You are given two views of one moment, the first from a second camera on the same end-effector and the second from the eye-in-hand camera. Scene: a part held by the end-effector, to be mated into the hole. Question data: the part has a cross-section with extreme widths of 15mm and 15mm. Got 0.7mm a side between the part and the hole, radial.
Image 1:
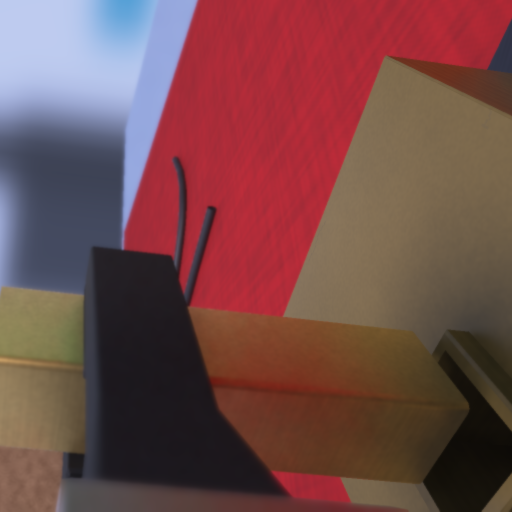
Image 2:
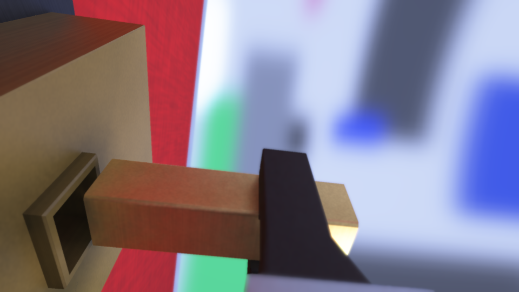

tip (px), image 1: [413, 405]
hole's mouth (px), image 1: [451, 442]
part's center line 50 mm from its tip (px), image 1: [50, 368]
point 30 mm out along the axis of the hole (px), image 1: [222, 419]
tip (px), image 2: [103, 200]
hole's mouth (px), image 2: [82, 217]
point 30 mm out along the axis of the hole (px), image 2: [220, 231]
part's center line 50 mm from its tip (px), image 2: [311, 221]
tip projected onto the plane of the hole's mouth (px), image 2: [95, 199]
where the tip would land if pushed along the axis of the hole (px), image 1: [426, 406]
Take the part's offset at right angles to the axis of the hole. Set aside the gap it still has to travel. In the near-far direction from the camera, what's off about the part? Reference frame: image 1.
It's too far from the camera.
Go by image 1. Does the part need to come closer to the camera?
Yes.
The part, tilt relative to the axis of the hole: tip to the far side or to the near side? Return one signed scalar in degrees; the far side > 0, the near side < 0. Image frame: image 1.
0
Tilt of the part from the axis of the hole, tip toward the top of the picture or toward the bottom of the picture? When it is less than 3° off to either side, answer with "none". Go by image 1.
none
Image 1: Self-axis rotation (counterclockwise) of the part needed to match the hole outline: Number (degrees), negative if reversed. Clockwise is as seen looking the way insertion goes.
0
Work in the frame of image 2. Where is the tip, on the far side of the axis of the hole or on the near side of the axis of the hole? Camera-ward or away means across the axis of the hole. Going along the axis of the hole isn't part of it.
far side
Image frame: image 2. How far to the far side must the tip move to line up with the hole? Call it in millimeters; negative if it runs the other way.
-4.3
